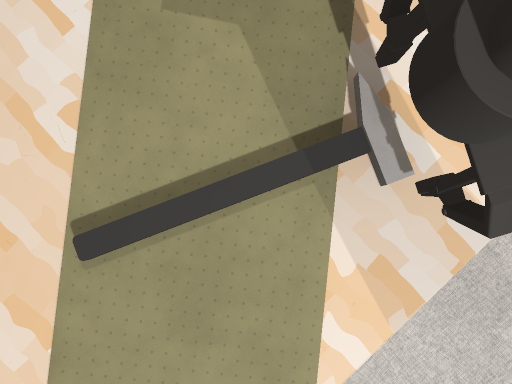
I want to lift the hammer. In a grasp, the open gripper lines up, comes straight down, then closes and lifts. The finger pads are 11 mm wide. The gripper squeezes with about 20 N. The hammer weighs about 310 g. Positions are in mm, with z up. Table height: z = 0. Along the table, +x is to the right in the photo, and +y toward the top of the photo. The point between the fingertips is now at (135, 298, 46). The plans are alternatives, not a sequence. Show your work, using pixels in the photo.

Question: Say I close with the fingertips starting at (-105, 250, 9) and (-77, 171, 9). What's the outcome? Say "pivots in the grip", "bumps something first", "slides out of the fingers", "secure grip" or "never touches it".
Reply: Open fingertips: (79, 192) and (115, 296)
Their height above the table: 9 mm
Way in: clear.
The fingers overlap it by 8 mm from their tips.
Width at the pads: 19 mm
Once gripped, the pads press on it head-on.
Weight: about 310 g
Center of mass: (356, 146), 211 mm horizontally from the middle of where it's gripped
That's more twist than the pads can resist.
Answer: pivots in the grip

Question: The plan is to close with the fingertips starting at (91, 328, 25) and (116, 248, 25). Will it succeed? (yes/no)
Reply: Open fingertips: (338, 86) and (372, 194)
Their height above the table: 25 mm
Way in: clear.
Between the pads: nothing. They close 8 mm short of it.
Answer: no

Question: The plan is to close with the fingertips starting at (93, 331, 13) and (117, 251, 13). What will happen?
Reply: Open fingertips: (338, 86) and (371, 191)
Their height above the table: 13 mm
Way in: clear.
The fingers overlap it by 4 mm from their tips.
Width at the pads: 20 mm
Once gripped, the pads press on it head-on.
Weight: about 310 g
Center of mass: (356, 146), 2 mm horizontally from the middle of where it's gripped
The pads can hold that.
Answer: It's held firmly, and lifts cleanly.
